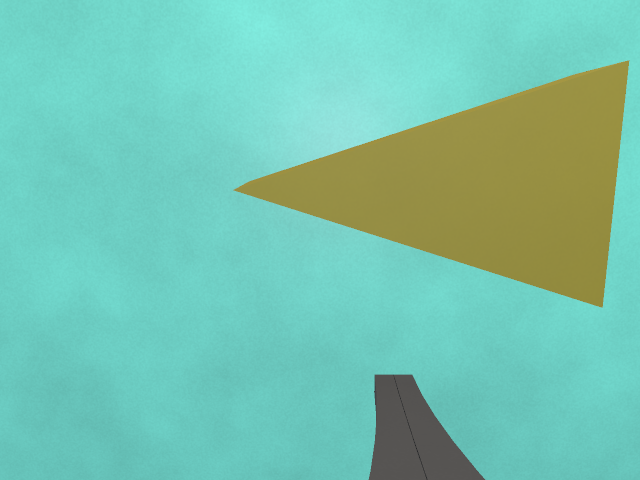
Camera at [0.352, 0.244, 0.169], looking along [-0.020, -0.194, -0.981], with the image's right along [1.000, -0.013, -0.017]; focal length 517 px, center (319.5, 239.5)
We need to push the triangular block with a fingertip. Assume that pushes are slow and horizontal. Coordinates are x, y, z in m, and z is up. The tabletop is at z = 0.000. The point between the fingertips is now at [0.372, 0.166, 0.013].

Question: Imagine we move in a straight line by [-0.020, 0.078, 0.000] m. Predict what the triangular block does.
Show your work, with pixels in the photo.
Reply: The push goes from [392, 381] to [327, 138].
In the photo, it goes mostly up.
The center of mass is at [471, 184].
The push's line passes left of the center of mass.
Pushing up, left of the center of mass, turns it clockwise.
Answer: It slides, and turns clockwise by about 25° (seen from above).

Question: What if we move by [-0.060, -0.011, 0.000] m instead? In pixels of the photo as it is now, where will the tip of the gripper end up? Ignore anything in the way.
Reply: [212, 413]

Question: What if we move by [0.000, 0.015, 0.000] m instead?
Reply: [393, 337]

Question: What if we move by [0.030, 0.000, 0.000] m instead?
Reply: [484, 381]
